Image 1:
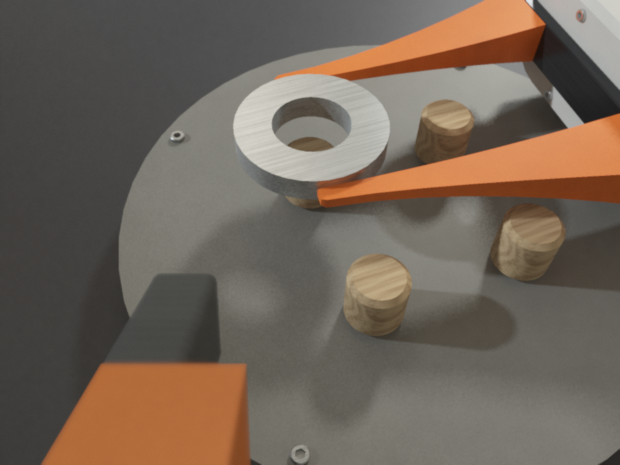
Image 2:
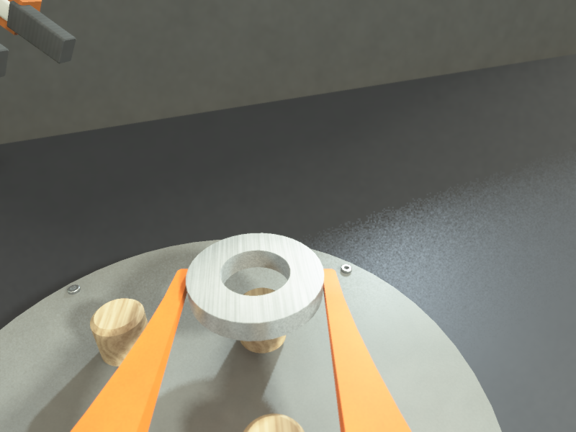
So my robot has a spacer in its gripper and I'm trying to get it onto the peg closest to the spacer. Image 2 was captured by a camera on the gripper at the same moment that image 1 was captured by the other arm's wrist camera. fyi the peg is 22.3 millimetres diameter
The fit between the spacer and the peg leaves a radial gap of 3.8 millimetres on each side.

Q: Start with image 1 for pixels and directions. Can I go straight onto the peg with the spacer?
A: Yes. It's lined up and straight, so push it straight on.
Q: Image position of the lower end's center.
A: (311, 142)
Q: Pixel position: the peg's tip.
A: (310, 152)
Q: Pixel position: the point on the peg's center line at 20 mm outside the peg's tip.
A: (310, 114)
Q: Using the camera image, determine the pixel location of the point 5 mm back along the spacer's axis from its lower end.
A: (311, 133)
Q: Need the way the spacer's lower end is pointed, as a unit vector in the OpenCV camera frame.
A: [-0.01, 0.61, 0.79]
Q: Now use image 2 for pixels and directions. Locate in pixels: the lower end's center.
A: (256, 288)
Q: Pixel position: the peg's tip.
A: (261, 301)
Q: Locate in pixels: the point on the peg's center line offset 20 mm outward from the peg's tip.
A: (259, 266)
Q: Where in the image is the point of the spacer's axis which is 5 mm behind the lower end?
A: (255, 280)
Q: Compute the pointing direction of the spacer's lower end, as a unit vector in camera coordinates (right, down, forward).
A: [0.00, 0.85, 0.53]
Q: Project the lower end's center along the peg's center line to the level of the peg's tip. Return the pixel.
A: (257, 301)
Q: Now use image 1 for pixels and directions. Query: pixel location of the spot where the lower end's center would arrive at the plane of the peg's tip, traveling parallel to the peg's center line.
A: (311, 156)
